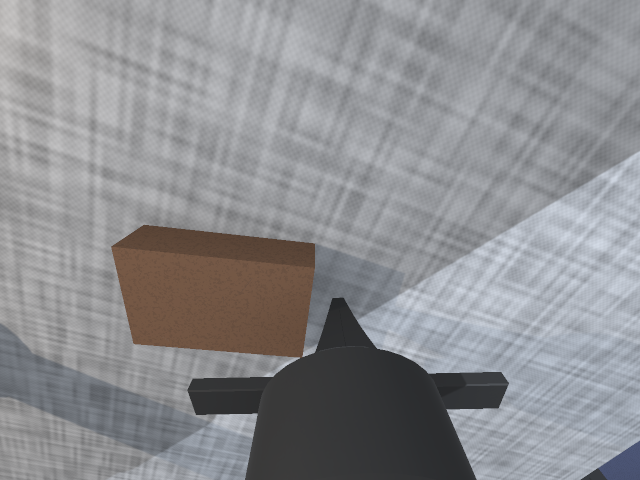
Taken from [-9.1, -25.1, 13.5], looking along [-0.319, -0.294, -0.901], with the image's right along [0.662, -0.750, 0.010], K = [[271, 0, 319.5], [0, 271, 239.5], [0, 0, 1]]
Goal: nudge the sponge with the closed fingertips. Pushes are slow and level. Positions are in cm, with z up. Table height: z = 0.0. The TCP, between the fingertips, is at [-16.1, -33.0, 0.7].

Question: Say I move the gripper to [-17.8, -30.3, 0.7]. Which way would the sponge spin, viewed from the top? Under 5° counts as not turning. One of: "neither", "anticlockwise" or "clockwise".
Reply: neither

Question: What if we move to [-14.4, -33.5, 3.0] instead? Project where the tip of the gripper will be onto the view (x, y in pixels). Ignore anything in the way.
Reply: [372, 320]
